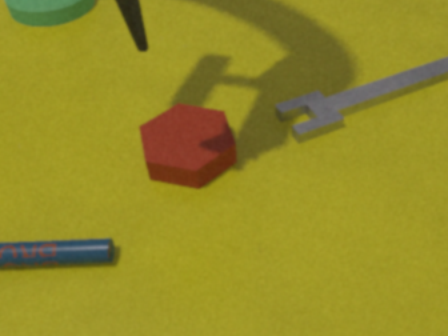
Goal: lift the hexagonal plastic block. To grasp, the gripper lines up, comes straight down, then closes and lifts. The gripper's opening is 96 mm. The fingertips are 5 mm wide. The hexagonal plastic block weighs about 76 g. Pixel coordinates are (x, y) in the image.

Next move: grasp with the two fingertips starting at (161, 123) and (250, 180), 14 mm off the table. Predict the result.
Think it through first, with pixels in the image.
Way in: a finger hits the hexagonal plastic block at (155, 117).
Answer: A finger hits the hexagonal plastic block on the way in.
